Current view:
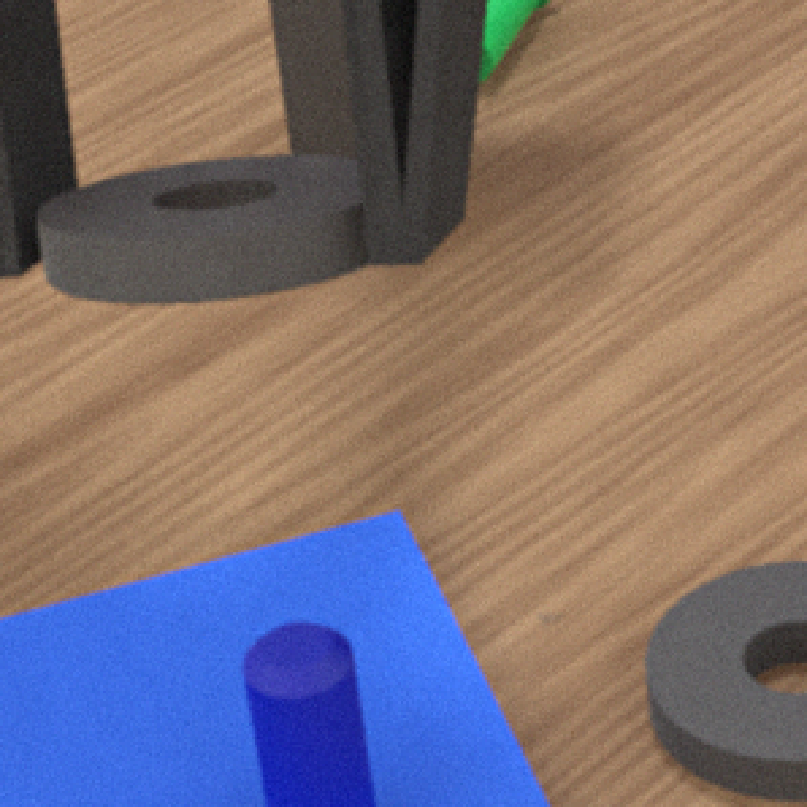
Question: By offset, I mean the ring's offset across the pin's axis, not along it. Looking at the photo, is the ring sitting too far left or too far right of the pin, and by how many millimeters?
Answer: Too far left, 1 mm
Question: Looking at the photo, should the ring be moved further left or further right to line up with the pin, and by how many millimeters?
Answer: Further right, 1 mm
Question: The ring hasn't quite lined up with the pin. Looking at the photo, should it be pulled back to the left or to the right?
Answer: It should be pulled back to the right.
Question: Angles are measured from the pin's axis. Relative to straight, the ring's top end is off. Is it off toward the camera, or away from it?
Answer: away
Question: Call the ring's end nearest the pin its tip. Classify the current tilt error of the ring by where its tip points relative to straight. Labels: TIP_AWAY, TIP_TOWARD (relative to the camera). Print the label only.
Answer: TIP_TOWARD
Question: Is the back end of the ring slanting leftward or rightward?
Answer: It slants rightward.
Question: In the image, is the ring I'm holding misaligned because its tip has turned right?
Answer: No
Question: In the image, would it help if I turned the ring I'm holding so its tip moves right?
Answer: Yes
